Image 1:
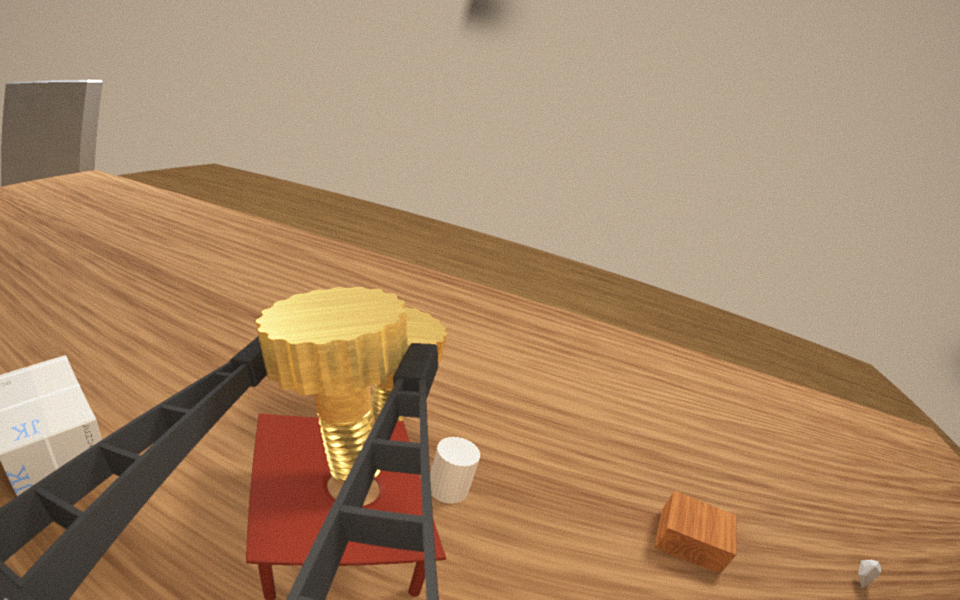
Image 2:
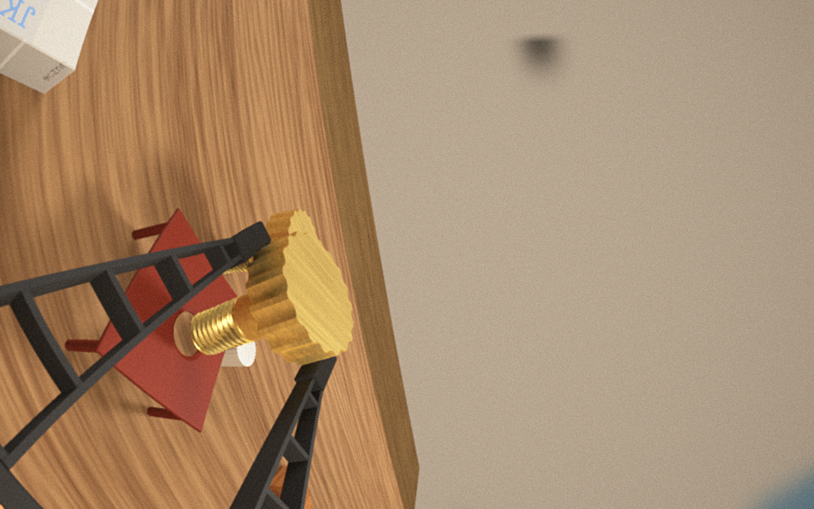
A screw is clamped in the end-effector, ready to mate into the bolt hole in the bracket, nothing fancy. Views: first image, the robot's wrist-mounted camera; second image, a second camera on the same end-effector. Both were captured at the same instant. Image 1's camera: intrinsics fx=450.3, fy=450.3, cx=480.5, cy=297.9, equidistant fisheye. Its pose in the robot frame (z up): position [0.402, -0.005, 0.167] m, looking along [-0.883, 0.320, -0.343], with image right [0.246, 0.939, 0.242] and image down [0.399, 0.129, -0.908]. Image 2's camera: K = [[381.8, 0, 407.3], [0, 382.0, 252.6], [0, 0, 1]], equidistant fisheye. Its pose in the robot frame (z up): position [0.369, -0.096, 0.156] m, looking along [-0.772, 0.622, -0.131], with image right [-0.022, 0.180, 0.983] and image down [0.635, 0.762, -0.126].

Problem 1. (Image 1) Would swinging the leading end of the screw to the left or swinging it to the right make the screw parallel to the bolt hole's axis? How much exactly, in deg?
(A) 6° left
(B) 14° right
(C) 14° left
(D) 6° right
C
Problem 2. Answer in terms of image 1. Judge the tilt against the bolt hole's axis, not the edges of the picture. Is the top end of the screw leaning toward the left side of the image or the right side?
Left side
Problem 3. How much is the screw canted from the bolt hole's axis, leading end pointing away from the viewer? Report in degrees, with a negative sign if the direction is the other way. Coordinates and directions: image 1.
-3
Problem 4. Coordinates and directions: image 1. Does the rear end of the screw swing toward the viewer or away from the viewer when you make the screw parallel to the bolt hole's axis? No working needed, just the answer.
Toward
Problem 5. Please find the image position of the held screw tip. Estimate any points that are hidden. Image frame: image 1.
(356, 469)
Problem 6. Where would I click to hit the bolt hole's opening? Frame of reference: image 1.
(353, 484)
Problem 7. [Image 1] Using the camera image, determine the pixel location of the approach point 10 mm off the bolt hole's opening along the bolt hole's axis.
(355, 467)
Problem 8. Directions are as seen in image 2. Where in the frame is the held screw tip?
(204, 334)
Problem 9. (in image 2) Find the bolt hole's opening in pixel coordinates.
(189, 333)
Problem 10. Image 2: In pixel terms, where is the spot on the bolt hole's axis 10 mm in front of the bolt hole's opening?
(206, 333)
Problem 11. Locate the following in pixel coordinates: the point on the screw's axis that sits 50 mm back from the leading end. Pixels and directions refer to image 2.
(290, 302)
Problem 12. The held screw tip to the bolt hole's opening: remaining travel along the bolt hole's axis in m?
0.0093 m
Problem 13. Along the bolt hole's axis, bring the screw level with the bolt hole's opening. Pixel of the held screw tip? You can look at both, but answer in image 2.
(189, 334)
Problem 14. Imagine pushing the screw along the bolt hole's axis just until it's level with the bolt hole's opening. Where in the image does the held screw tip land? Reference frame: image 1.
(354, 485)
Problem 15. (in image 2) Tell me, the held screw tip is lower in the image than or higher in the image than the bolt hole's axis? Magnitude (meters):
Lower, 0.0004 m
